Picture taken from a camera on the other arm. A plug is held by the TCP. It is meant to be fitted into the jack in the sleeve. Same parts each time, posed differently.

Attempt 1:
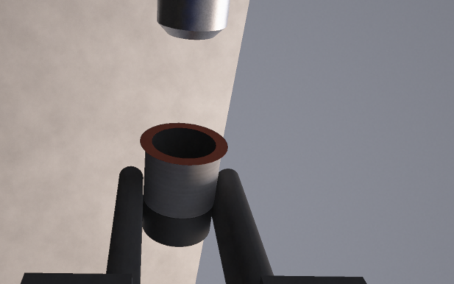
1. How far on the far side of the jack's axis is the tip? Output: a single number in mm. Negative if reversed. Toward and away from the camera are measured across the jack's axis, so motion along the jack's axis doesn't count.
4.2

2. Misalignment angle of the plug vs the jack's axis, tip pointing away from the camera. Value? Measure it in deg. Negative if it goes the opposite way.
-2

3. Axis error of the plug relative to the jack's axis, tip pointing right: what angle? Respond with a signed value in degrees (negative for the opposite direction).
1
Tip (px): (191, 33)
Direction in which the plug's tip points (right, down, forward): [-0.06, 0.81, 0.58]
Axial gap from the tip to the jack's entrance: 22.7 mm

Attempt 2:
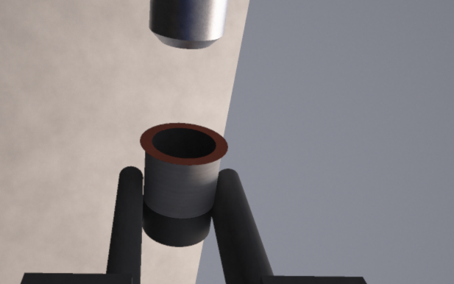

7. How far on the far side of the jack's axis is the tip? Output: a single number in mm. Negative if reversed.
-3.0

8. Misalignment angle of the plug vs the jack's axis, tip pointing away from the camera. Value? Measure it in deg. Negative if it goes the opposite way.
0

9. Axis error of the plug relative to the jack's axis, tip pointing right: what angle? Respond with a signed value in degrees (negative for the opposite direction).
0
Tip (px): (185, 40)
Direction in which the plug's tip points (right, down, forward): [-0.07, 0.79, 0.61]
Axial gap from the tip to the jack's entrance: 23.2 mm

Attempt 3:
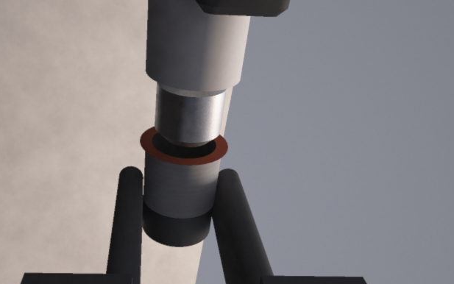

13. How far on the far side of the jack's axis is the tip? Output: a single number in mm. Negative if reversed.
-2.8

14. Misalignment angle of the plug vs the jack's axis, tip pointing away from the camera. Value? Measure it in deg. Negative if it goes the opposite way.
0

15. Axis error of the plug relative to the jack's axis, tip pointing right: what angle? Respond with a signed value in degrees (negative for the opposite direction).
0
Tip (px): (186, 135)
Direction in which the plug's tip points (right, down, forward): [-0.07, 0.79, 0.61]
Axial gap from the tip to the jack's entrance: 3.1 mm

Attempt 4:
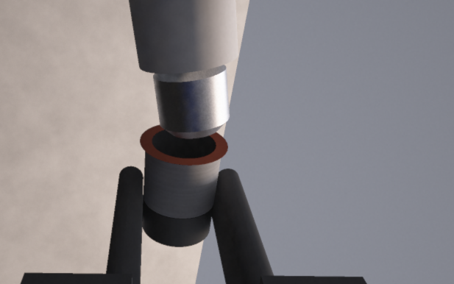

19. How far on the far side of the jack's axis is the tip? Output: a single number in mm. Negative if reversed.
-6.5

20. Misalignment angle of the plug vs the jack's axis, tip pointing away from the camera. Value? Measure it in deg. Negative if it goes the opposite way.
-5

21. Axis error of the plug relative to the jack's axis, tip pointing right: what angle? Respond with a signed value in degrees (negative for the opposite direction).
12
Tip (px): (195, 129)
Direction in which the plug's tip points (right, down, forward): [0.12, 0.85, 0.51]
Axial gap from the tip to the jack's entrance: 6.7 mm

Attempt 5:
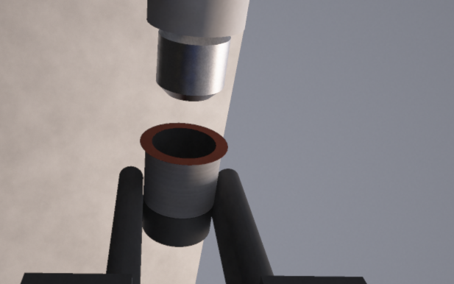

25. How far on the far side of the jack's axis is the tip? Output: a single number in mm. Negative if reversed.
0.0

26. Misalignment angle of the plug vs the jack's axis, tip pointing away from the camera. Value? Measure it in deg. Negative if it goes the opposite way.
0

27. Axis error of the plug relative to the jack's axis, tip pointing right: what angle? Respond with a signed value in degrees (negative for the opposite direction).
0
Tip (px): (189, 91)
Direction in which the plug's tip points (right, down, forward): [-0.07, 0.79, 0.61]
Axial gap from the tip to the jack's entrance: 12.0 mm

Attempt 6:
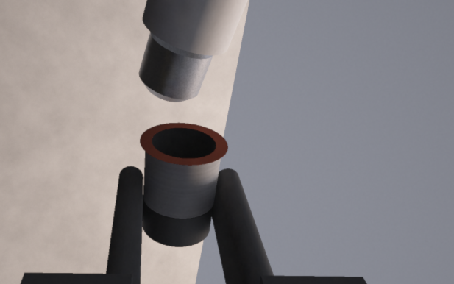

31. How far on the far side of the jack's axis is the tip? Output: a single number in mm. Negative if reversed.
8.4

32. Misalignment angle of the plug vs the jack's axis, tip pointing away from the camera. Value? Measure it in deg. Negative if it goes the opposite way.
6

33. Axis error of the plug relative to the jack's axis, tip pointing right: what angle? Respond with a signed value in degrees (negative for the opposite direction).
-14
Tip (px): (166, 89)
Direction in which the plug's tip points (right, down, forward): [-0.30, 0.69, 0.66]
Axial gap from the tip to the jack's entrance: 8.7 mm
